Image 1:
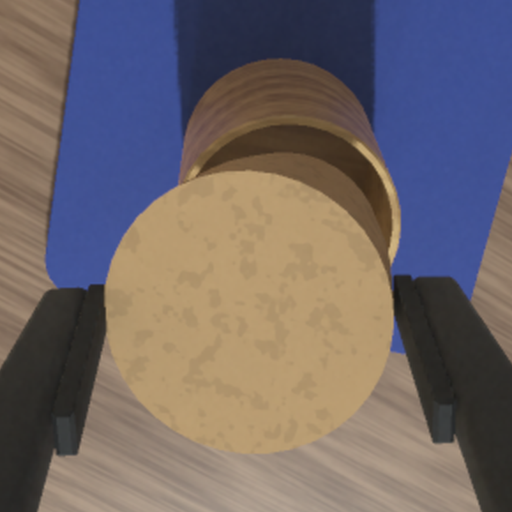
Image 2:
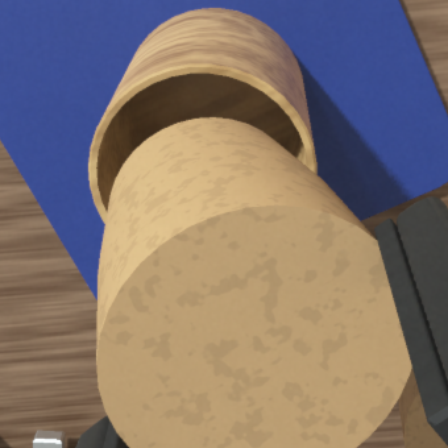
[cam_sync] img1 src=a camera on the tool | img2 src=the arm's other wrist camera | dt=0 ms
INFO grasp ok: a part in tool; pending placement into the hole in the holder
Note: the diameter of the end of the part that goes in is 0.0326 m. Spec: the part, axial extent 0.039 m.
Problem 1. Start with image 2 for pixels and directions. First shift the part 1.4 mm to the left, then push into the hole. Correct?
No. Tilt the part's rear end 11° to the left, pivoting on its leading end. Then make that move, and push it straight in.

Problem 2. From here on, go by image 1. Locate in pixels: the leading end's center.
(285, 248)

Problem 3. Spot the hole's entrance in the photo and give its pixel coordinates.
(287, 228)

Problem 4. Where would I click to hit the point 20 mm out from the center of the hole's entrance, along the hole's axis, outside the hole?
(292, 272)

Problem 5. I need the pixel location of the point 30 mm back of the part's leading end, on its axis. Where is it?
(257, 298)

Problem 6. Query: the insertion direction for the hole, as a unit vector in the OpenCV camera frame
[-0.02, -0.40, 0.92]

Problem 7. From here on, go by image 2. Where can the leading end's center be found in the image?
(207, 210)

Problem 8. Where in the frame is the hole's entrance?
(202, 175)

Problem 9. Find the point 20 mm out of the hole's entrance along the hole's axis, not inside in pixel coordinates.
(194, 228)

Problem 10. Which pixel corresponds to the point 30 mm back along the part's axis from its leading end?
(246, 314)

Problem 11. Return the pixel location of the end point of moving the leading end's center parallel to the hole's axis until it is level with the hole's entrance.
(211, 178)

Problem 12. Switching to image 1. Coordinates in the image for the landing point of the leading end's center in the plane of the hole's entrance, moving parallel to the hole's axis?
(282, 220)
